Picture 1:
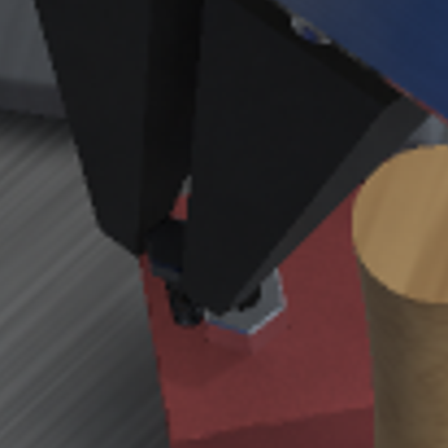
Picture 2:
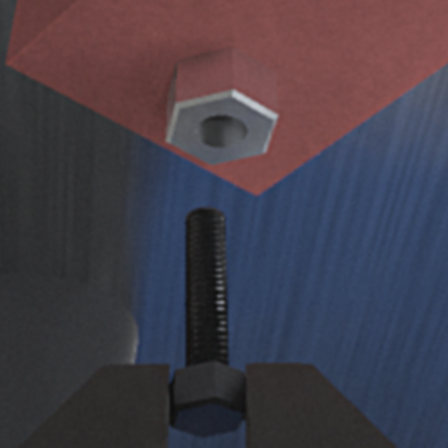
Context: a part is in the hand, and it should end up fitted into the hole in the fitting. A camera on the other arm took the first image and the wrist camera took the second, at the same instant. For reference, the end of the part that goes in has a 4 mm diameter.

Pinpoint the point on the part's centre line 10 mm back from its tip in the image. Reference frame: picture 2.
(206, 315)
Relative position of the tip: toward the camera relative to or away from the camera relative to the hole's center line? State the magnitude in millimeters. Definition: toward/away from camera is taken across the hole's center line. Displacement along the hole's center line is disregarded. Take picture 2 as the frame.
away, 7.5 mm
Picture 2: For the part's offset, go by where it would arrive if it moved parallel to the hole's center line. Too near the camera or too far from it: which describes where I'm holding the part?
Too far from it.
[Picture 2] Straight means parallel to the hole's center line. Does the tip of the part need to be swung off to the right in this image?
Yes.
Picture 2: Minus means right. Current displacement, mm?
1.5 mm
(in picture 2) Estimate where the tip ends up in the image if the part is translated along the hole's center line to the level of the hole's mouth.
(205, 179)
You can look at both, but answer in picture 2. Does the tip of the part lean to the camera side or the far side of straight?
It leans to the camera side, by 2°.
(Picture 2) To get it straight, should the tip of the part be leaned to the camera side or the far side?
Lean it 2° to the far side.
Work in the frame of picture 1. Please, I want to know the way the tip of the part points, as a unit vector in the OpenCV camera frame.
[-0.05, 0.40, 0.92]
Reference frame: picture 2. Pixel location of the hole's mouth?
(221, 131)
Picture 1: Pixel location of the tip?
(188, 313)
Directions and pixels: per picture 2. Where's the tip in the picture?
(205, 217)
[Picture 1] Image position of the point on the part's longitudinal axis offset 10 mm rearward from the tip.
(181, 278)
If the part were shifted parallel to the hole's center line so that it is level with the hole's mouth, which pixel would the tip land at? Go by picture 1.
(191, 329)
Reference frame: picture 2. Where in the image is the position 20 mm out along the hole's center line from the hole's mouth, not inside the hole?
(220, 327)
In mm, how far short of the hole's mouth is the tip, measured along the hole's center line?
4.3 mm
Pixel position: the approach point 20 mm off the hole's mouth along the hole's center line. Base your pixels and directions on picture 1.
(230, 213)
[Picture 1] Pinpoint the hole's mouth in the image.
(241, 292)
